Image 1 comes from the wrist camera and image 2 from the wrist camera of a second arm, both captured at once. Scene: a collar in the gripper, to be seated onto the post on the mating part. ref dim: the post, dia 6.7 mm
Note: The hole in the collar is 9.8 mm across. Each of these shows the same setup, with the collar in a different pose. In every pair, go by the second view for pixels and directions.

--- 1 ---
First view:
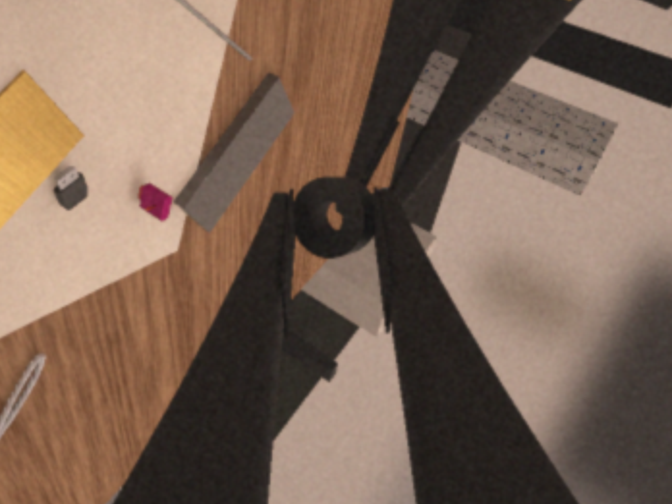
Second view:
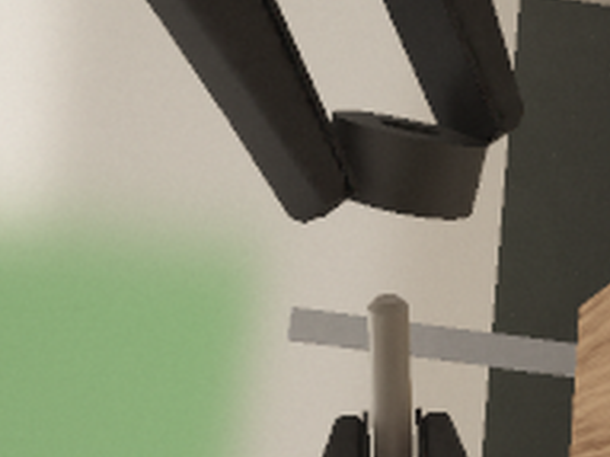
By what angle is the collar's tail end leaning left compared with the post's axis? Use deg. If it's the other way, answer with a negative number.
-14

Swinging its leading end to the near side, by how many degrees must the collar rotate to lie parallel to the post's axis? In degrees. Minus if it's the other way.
-6

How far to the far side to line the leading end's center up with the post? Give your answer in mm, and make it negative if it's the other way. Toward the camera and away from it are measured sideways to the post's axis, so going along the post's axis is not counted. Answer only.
+1.7

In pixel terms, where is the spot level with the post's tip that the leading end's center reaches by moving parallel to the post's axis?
x=399, y=302

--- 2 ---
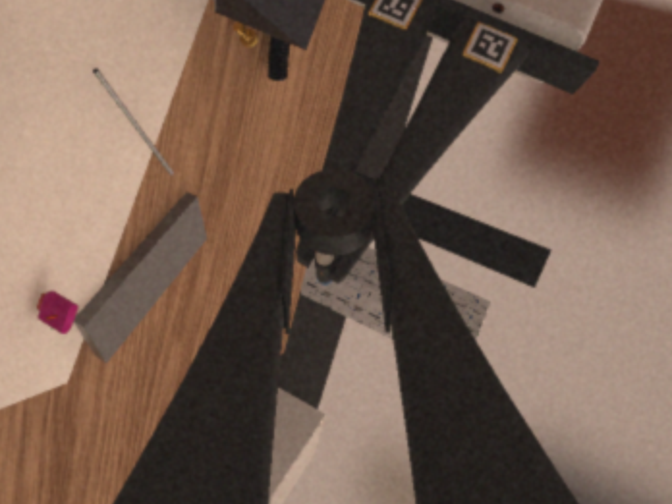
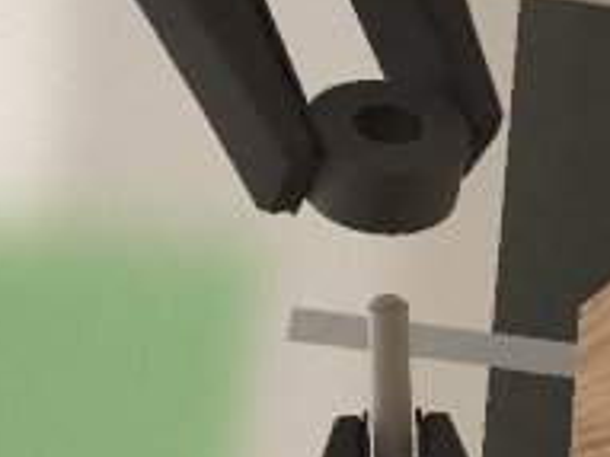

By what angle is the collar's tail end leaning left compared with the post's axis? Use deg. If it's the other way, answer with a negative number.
-9

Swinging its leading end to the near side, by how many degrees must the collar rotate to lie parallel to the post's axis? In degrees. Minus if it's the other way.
+20

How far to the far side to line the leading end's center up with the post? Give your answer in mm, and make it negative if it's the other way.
+4.5

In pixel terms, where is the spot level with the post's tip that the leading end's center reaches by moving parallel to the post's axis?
x=383, y=310

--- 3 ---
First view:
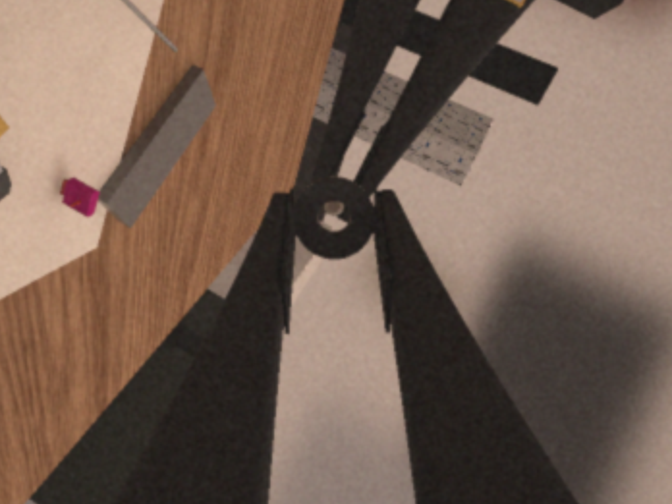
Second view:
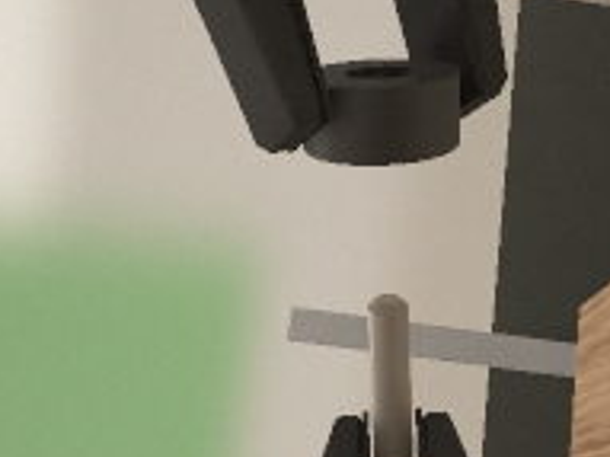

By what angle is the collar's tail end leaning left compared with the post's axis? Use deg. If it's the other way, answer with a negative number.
0

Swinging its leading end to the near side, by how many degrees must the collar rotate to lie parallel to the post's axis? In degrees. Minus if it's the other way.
0

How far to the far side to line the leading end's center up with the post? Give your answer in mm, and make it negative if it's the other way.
0.0

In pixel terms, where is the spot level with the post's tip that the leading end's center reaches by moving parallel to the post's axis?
x=387, y=299

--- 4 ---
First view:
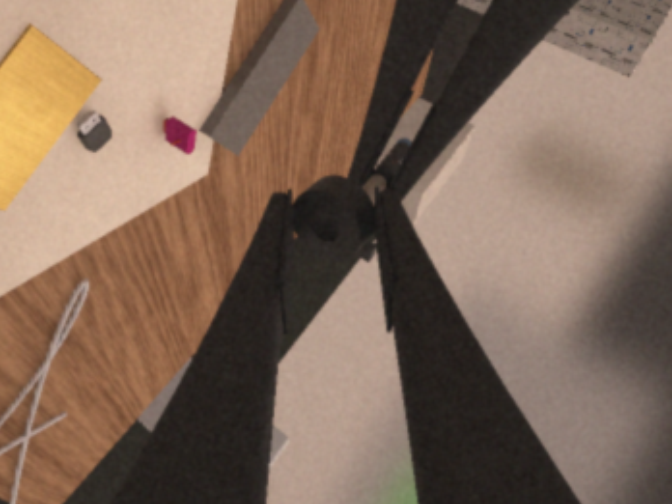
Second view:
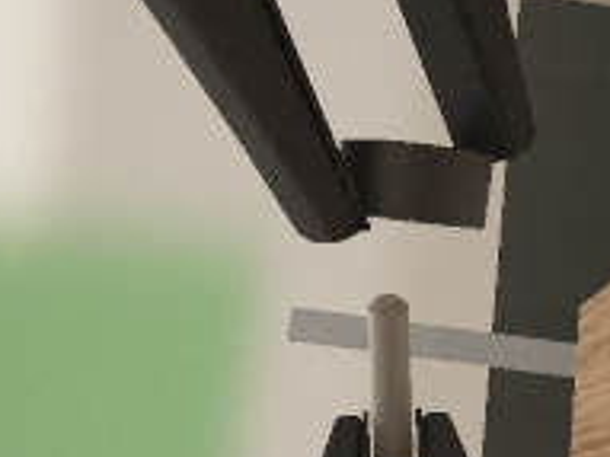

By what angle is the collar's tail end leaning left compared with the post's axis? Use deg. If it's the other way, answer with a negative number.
-9

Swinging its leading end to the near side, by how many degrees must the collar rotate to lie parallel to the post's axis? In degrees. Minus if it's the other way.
-19

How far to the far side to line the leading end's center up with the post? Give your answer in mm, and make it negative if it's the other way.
+0.8

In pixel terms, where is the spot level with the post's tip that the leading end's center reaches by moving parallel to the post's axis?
x=410, y=300
